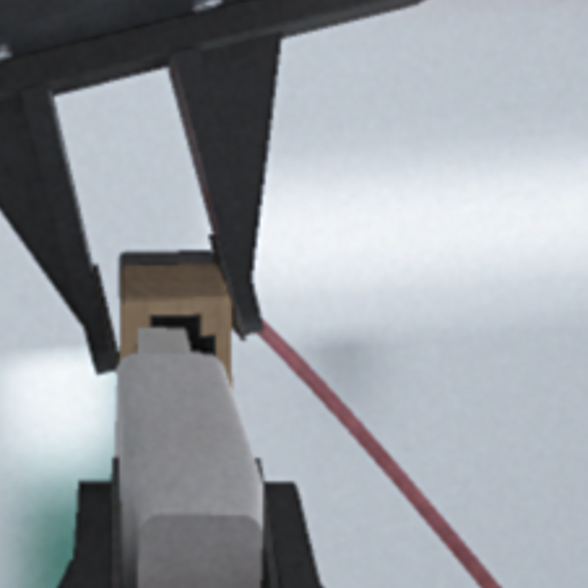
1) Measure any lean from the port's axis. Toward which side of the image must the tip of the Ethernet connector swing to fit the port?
Right
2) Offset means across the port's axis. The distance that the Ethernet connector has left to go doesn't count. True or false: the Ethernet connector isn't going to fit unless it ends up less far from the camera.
False
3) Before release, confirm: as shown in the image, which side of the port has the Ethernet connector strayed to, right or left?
Left
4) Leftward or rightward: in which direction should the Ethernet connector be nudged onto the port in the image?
Rightward
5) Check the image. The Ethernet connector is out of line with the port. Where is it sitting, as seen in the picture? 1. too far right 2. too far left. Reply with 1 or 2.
2
